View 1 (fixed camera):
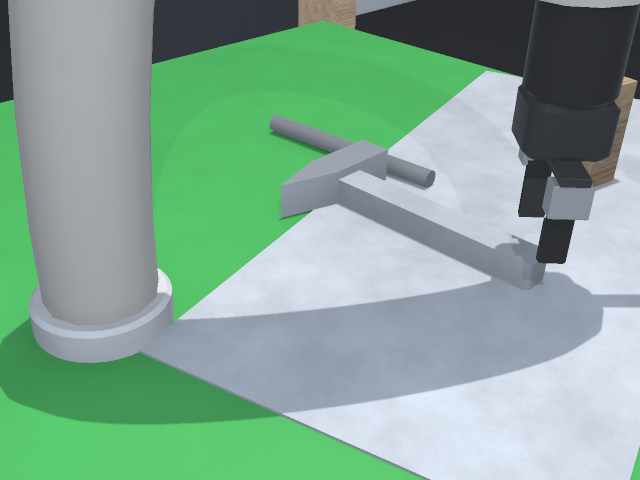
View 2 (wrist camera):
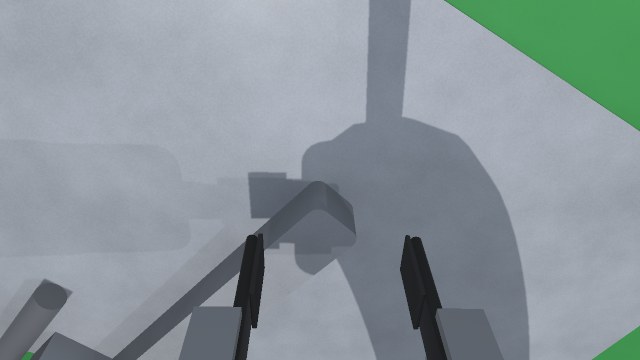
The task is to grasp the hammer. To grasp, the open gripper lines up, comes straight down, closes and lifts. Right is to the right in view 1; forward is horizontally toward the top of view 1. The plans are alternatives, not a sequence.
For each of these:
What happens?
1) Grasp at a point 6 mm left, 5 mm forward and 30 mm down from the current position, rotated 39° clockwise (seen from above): It swings in the fingers, since they grip too far from its center of mass.
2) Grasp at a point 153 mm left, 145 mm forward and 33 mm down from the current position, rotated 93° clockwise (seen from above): A finger hits the hammer on the way in.
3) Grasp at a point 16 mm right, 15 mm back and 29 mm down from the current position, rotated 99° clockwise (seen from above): A finger hits the hammer on the way in.
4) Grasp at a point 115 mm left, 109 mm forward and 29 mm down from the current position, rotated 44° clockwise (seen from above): It's held firmly, and lifts cleanly.
